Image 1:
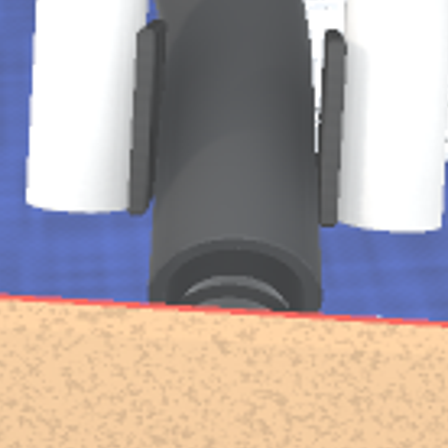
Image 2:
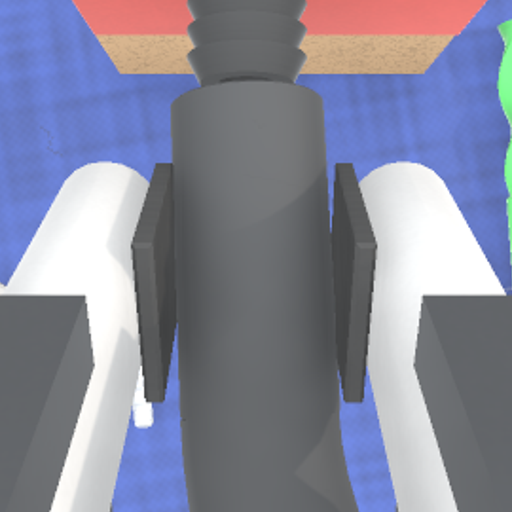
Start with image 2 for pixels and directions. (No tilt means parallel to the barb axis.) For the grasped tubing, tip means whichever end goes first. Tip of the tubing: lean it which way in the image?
Right
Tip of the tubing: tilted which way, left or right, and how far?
2° to the left
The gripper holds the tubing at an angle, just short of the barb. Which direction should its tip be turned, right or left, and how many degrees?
Right, 2 degrees
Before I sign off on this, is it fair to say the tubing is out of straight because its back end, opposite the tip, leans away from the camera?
No
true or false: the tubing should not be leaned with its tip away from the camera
true
